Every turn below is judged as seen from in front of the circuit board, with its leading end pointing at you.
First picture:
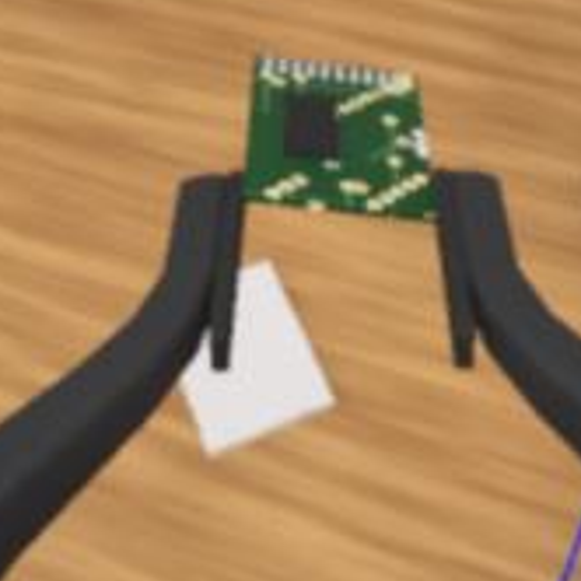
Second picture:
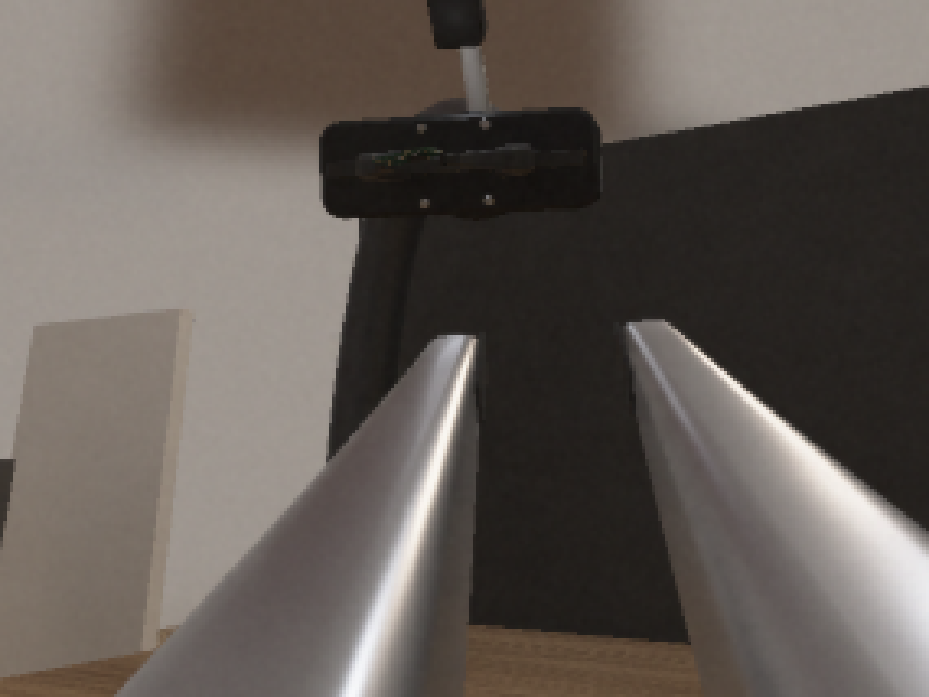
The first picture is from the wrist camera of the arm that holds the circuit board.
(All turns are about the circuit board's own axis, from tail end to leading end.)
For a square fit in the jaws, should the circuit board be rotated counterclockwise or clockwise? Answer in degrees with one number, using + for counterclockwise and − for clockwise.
-10

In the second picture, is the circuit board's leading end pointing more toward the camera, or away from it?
Toward

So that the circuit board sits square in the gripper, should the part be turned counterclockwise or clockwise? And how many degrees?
Clockwise, 10°
